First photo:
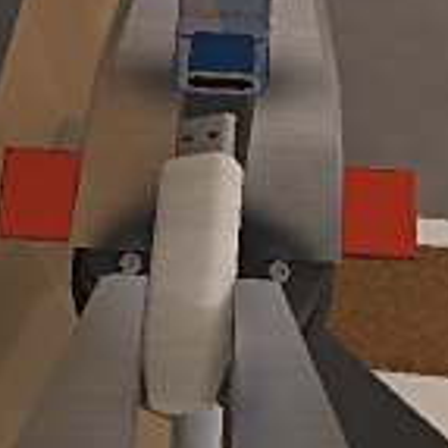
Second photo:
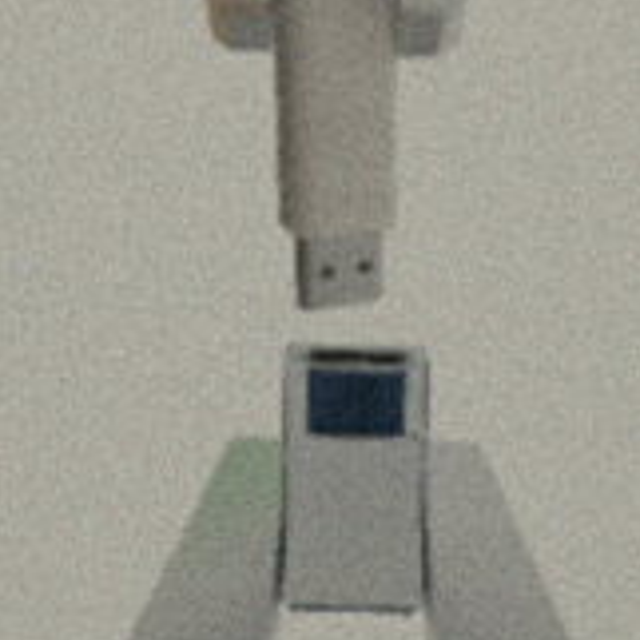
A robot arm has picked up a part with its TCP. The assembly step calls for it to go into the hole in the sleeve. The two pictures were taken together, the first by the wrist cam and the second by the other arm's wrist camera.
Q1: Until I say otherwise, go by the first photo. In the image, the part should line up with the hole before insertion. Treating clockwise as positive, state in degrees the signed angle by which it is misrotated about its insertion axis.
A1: -27°

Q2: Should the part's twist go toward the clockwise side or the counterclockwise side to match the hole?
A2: clockwise

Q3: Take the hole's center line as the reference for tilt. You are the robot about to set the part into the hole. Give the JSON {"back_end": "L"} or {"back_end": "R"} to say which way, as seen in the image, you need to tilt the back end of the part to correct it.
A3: {"back_end": "R"}

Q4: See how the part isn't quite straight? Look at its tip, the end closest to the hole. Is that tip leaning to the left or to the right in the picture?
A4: Right

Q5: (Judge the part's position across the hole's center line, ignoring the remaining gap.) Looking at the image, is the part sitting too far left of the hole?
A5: Yes

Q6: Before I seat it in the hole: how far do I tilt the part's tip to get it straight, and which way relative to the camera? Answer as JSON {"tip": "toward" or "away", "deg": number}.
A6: {"tip": "toward", "deg": 2}

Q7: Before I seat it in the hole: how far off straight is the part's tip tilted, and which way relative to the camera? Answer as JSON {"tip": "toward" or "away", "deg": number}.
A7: {"tip": "away", "deg": 2}

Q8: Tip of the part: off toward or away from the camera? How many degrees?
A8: Away, 2°

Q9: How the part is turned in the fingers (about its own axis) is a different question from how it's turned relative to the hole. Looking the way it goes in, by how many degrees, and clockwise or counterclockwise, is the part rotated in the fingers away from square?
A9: It's rotated 27° counterclockwise away from square.
